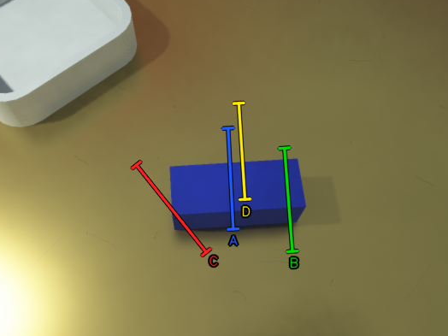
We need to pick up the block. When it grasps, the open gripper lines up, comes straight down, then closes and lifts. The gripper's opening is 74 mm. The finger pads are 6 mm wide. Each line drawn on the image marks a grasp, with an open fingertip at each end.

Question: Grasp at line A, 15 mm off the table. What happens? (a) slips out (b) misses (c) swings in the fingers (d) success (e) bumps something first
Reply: d
